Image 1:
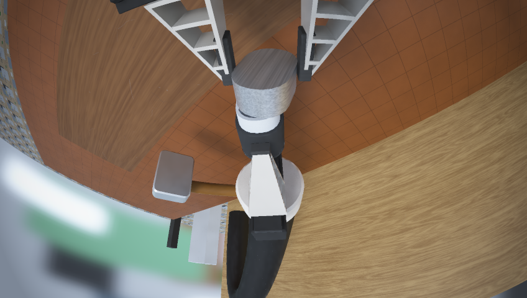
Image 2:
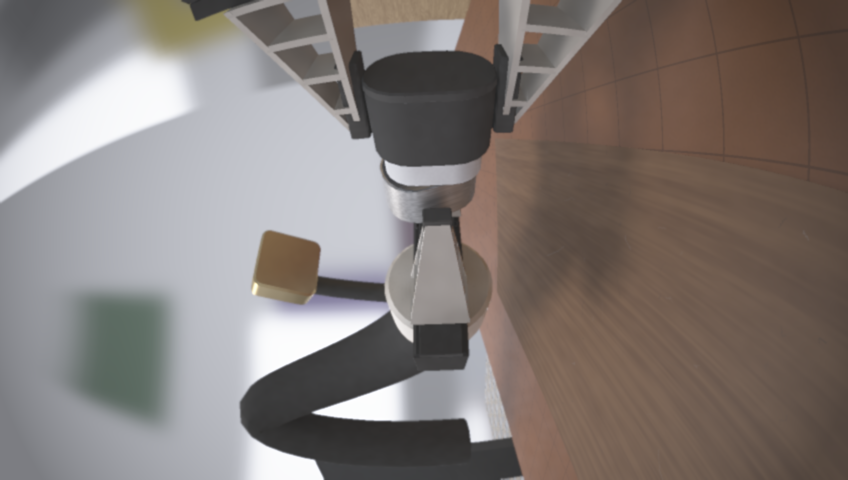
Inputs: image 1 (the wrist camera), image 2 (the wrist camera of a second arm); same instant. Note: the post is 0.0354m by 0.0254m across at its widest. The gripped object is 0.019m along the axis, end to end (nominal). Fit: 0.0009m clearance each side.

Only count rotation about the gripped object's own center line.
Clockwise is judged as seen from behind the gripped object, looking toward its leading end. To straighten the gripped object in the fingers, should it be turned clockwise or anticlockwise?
anticlockwise
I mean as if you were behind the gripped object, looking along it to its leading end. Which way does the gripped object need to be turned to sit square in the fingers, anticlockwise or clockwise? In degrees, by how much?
anticlockwise, 22°
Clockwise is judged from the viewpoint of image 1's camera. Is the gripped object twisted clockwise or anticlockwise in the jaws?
clockwise
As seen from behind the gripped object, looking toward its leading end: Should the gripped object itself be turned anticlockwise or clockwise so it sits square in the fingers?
anticlockwise
